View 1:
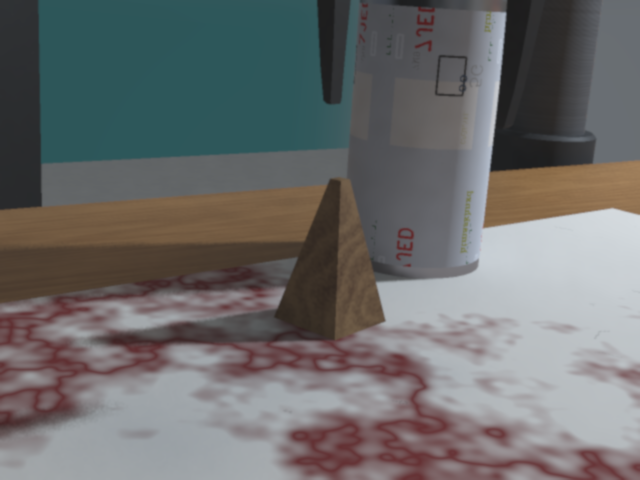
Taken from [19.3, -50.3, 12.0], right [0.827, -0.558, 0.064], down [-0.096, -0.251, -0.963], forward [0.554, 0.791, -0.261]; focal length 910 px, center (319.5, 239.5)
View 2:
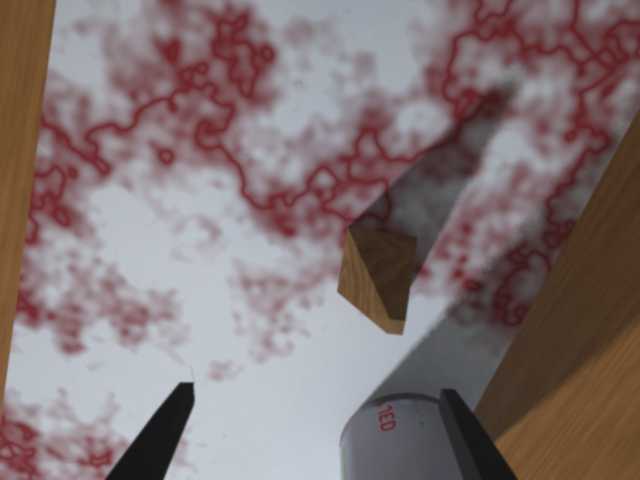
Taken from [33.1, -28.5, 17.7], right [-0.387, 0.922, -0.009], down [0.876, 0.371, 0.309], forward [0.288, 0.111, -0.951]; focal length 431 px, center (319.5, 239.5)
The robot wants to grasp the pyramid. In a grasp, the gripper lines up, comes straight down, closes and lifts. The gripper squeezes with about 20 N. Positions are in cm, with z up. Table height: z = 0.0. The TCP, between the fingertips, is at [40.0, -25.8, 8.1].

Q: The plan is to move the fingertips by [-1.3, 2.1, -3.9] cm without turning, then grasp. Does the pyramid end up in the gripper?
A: Yes
